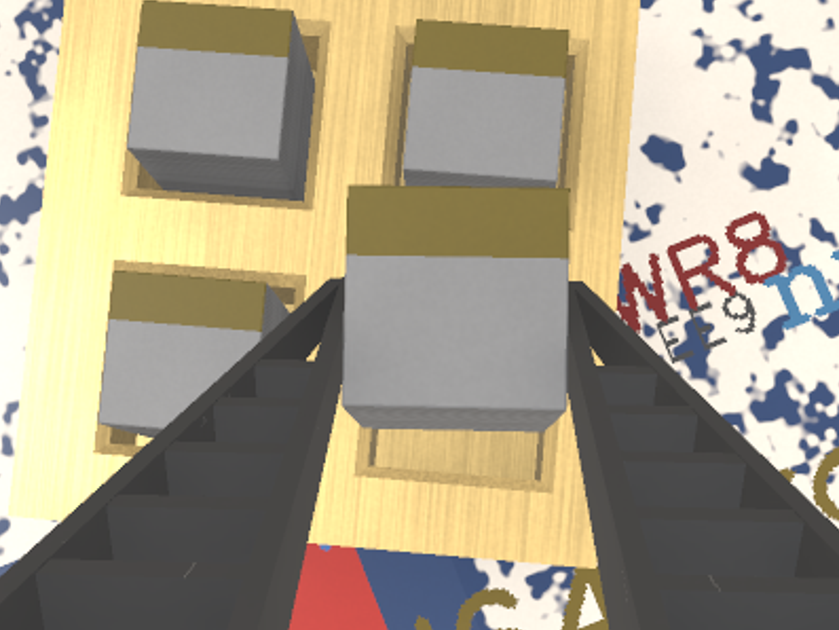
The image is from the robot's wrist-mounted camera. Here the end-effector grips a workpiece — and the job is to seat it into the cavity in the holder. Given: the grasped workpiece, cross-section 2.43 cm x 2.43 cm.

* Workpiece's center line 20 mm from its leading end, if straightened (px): (455, 314)
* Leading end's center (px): (455, 340)
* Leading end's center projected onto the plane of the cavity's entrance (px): (454, 374)
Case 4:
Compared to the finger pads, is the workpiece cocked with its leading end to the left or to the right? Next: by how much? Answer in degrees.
0°
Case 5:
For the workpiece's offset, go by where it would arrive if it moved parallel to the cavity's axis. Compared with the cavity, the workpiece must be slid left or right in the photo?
Right
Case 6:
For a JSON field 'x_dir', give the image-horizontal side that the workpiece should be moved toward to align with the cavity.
right
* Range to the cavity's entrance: 19.4 cm
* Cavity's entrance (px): (461, 386)
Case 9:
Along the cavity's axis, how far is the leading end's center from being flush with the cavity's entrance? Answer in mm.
Hard to tell from nearly end-on: probably 22 to 42 mm. A look from the side would help.
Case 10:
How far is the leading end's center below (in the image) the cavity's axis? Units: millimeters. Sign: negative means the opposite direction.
-1.9
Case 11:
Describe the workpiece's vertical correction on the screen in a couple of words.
Move it down
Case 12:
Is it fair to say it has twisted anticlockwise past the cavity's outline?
Yes
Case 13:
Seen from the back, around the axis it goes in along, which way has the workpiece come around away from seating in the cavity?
Counterclockwise
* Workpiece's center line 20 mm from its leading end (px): (455, 314)
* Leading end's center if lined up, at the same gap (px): (464, 354)
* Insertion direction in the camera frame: [0.03, 0.07, 1.00]
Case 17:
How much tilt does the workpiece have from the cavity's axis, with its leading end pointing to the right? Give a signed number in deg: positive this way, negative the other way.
0
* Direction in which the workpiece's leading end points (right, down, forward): [0.03, 0.07, 1.00]
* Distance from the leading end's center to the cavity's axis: 2.3 mm
